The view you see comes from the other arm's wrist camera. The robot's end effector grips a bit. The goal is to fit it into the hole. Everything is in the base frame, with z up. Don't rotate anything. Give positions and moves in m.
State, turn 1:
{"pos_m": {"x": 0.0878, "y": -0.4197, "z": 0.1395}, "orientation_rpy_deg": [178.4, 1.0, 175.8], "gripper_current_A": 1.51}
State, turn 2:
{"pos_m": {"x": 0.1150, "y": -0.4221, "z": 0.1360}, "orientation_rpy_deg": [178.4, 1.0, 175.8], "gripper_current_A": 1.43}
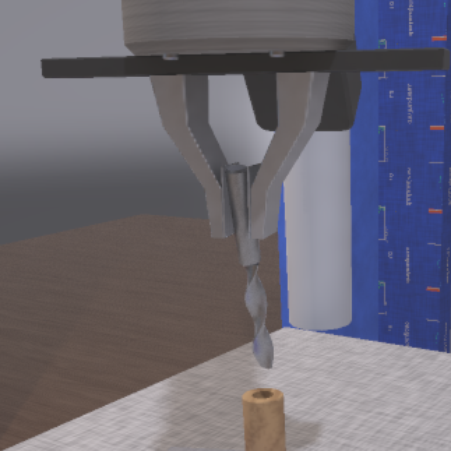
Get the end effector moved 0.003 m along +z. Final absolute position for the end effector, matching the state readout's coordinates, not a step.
{"x": 0.1150, "y": -0.4221, "z": 0.1390}

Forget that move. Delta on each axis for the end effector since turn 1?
{"x": 0.0272, "y": -0.0024, "z": -0.0035}
